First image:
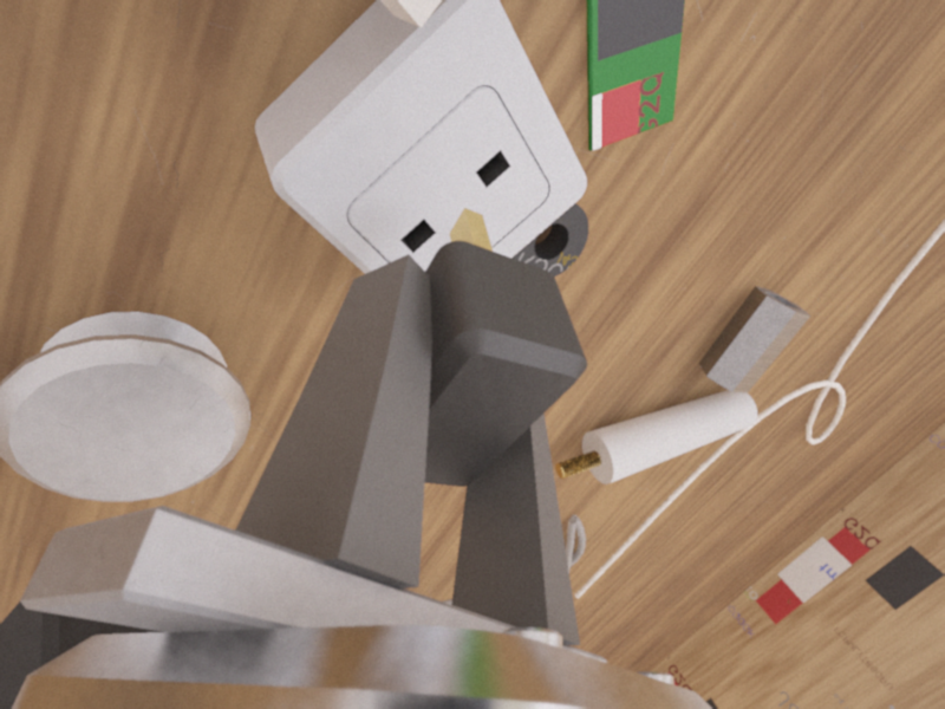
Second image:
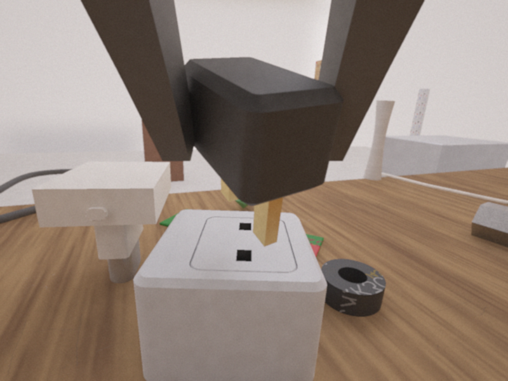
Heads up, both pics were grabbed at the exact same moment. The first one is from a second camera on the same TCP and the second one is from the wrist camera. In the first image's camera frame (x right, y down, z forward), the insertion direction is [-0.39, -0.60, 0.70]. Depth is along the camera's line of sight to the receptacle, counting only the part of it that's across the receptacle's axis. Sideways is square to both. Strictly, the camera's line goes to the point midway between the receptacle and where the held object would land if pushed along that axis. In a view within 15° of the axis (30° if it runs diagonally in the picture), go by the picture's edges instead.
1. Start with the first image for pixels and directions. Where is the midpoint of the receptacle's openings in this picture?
(455, 203)

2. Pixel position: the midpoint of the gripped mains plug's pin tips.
(440, 264)

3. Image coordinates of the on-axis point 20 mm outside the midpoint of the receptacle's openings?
(493, 242)

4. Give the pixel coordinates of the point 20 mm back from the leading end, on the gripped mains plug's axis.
(452, 335)

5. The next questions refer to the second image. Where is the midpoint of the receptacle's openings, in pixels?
(244, 239)

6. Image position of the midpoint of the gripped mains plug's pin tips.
(245, 215)

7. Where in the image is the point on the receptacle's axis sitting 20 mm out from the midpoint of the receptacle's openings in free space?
(246, 185)

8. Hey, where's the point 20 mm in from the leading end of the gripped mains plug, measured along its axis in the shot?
(248, 155)

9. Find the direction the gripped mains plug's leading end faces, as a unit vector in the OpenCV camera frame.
[-0.05, 0.82, 0.57]

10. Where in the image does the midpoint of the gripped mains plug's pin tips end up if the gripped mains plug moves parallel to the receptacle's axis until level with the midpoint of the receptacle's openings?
(244, 255)

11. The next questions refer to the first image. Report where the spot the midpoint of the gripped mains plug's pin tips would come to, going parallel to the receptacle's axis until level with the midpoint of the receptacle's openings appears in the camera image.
(419, 236)

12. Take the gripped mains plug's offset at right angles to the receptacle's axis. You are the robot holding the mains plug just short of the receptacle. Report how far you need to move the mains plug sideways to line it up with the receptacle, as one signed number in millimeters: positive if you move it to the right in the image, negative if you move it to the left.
+10.8 mm

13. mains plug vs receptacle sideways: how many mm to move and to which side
10.8 mm, right

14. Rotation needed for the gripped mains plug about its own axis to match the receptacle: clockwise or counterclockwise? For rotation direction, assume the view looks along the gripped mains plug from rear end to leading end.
clockwise

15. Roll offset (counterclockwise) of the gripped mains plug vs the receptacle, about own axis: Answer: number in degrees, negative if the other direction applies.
29

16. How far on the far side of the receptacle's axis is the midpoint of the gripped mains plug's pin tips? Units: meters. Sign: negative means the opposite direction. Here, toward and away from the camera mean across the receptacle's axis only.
0.0001

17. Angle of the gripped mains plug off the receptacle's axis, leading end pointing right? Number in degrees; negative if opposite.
17

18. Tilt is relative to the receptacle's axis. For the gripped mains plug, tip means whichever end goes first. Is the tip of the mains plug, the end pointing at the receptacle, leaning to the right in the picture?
Yes

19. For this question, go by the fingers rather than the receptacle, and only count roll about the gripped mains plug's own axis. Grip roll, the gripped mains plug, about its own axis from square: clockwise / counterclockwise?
counterclockwise

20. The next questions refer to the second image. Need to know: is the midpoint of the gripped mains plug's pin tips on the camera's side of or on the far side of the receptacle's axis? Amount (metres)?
0.0108 m to the camera's side

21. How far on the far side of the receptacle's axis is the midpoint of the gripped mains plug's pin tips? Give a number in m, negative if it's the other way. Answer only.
-0.0108
